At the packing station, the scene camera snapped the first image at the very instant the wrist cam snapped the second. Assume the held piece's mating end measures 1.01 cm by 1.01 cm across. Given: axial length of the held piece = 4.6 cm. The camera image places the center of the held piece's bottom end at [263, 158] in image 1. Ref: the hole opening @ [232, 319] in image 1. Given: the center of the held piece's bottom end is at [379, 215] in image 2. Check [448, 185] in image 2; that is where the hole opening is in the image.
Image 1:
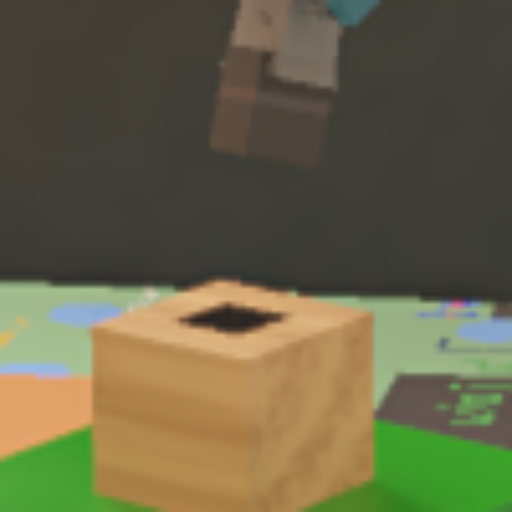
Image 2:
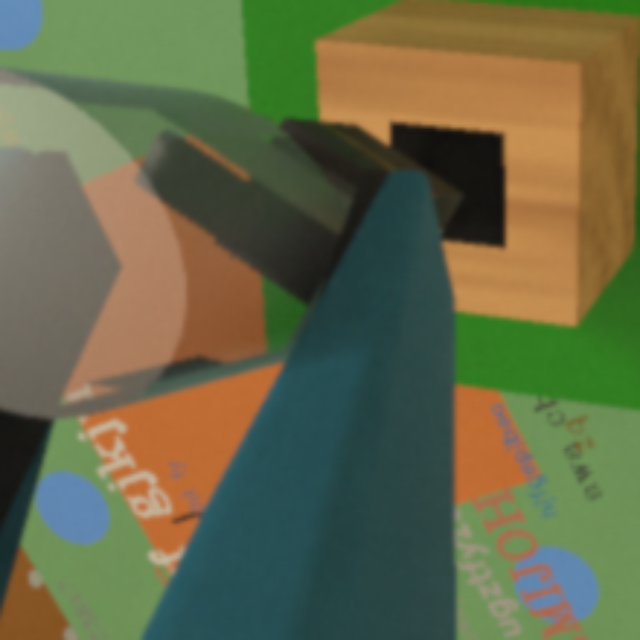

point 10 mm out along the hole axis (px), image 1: [231, 240]
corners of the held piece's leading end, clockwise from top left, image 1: [211, 148], [281, 160], [315, 168], [244, 155]
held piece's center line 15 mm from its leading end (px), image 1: [285, 36]
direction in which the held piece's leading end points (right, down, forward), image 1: [-0.18, 0.98, -0.01]
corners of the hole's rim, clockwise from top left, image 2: [389, 121], [505, 132], [505, 248], [393, 235]
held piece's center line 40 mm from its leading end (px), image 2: [75, 235]
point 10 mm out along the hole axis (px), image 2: [405, 220]
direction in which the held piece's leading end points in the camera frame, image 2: [0.20, -0.08, 0.98]
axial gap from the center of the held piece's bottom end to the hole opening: 19.8 mm
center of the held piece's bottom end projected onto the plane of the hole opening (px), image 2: [468, 145]
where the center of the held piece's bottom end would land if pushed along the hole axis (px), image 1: [265, 314]
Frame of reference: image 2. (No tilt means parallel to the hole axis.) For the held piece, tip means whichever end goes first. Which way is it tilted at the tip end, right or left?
left
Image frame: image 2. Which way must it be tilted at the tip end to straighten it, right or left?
right
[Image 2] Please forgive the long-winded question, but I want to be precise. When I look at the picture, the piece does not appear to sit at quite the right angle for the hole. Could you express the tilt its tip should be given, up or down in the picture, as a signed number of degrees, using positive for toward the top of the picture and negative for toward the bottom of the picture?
+17.0°
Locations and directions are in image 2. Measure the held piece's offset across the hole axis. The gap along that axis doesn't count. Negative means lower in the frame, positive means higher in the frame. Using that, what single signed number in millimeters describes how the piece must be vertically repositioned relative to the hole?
-3.8 mm
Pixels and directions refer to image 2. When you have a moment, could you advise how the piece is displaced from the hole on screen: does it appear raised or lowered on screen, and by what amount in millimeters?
Raised, 3.8 mm
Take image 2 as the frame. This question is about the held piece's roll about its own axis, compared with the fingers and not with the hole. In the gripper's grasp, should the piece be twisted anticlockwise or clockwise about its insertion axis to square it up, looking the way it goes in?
Anticlockwise
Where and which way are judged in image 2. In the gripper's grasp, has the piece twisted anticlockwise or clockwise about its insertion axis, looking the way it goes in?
Clockwise
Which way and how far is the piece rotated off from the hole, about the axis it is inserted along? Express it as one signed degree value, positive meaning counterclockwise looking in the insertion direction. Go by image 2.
-26.4°
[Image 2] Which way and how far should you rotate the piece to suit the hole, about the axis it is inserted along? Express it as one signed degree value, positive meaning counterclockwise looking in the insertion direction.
+26.4°
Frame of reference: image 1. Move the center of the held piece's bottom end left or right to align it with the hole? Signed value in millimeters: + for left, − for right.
+4.0
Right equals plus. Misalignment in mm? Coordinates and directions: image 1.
4.0 mm
